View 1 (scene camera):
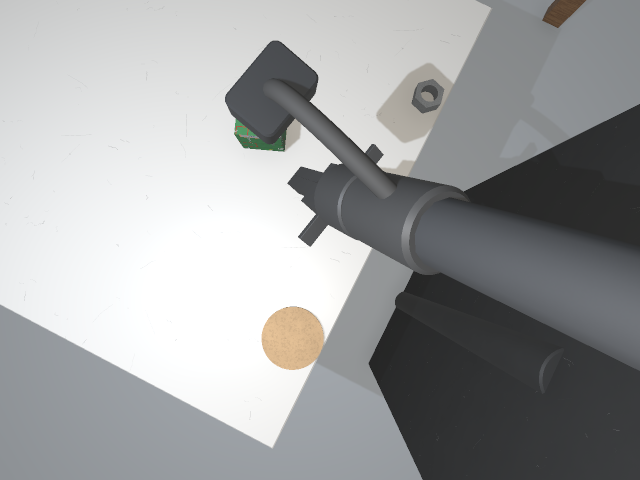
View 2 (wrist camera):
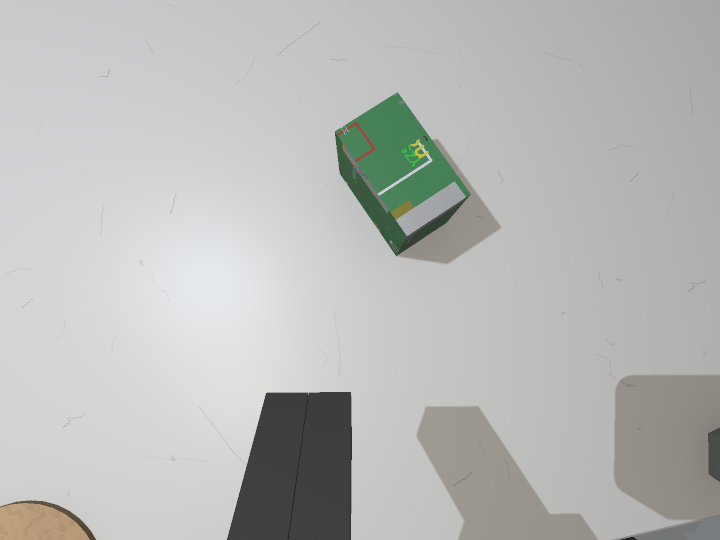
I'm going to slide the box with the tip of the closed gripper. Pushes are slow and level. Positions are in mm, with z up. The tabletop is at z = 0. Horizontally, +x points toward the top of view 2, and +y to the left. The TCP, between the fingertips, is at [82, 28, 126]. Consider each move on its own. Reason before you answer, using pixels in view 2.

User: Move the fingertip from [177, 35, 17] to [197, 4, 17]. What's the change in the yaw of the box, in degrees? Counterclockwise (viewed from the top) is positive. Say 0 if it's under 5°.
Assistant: Center of mass: [396, 182]
Path: [321, 204] to [375, 169]
Looking along the push, its line passes 16 mm left of the center of mass.
Pushing on the left turns it clockwise.
Answer: -22

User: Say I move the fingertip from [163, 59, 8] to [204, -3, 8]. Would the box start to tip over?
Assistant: Center of mass: [396, 182]
Path: [279, 232] to [387, 163]
The push is 8 mm up, and the edge of the base is 21 mm past the center of mass.
Tipping takes table friction over about 2.6, and most tables have less.
Answer: No.

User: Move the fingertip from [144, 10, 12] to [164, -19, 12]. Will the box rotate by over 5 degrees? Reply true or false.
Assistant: Center of mass: [396, 182]
Path: [364, 262] to [415, 229]
Looking along the push, its line passes 25 mm right of the center of mass.
Pushing on the right turns it counterclockwise.
Answer: true

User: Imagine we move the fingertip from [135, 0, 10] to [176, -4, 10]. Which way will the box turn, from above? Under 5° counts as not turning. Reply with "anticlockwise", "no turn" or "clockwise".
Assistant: Center of mass: [396, 182]
Path: [383, 279] to [390, 209]
Looking along the push, its line passes 1 mm left of the center of mass.
The fingertip meets that side 50° from head-on, so it slides along it, and the force ends up right of the center of mass.
That turns it counterclockwise.
Answer: anticlockwise

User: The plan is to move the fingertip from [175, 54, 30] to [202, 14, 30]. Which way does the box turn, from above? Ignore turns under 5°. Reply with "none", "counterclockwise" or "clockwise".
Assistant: Center of mass: [396, 182]
Path: [282, 201] to [358, 152]
Looking along the push, its line passes 25 mm left of the center of mass.
Pushing on the left turns it clockwise.
Answer: clockwise

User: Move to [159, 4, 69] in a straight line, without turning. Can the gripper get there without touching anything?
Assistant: Path of the gripper's tip: [310, 415] to [380, 210]
Height above the table: 126 mm to 69 mm
Nothing is in the way.
Answer: Yes.
